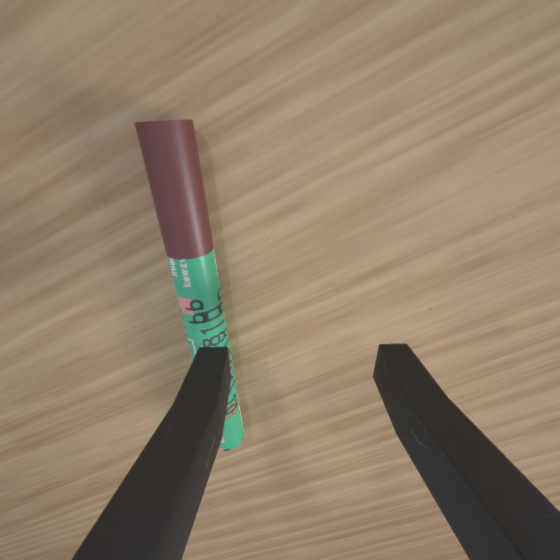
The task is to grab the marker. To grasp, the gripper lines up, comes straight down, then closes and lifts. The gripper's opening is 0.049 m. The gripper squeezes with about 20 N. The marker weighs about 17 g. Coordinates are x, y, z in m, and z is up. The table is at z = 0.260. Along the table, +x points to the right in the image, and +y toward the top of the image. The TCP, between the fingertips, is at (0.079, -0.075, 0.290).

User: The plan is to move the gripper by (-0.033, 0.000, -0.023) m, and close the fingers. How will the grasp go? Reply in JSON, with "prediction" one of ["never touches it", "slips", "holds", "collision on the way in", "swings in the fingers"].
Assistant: {"prediction": "holds"}

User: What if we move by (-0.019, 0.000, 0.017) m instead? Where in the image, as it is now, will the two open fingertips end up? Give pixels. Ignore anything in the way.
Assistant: (156, 406) and (328, 402)
